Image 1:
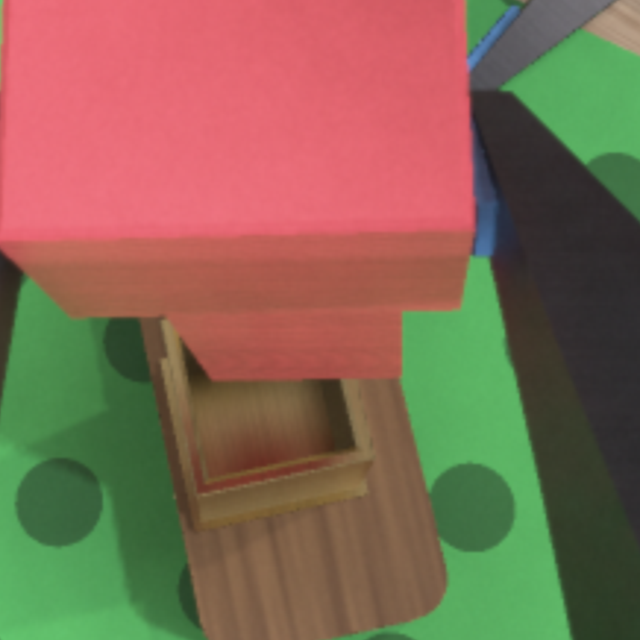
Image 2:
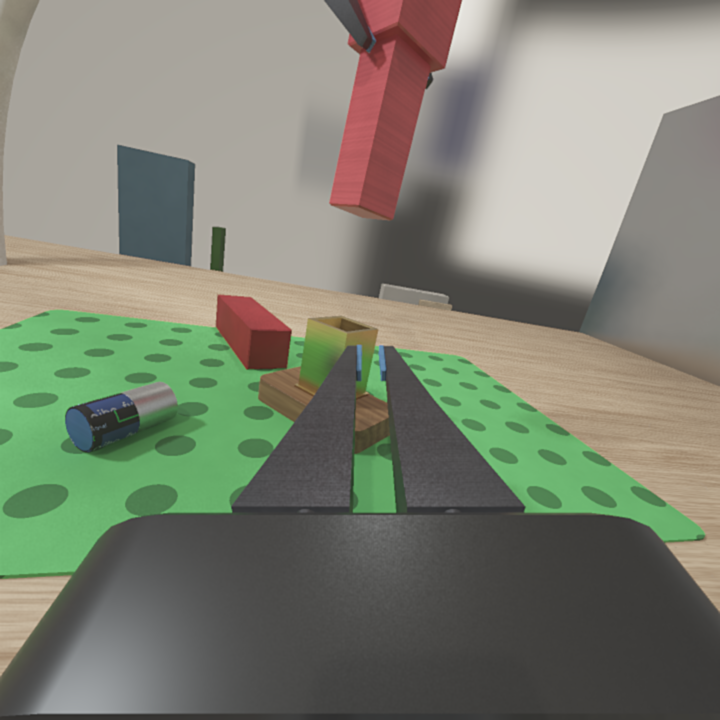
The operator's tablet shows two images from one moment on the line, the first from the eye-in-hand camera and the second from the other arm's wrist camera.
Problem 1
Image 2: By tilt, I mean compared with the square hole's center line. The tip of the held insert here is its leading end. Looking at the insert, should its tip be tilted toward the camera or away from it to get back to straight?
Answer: away
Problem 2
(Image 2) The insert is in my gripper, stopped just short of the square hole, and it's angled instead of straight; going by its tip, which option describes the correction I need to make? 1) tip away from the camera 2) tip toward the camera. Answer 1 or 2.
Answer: 1
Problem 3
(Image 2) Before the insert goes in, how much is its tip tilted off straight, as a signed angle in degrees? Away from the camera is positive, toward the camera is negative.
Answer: -5°
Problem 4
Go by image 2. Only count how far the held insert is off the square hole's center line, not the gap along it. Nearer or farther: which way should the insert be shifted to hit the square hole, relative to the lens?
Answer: Farther
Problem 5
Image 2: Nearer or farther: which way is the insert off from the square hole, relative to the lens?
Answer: Nearer
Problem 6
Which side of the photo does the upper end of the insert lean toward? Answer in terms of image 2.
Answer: The right.
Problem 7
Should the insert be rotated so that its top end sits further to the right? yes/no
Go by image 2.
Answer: no
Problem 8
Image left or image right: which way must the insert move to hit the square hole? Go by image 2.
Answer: Image right
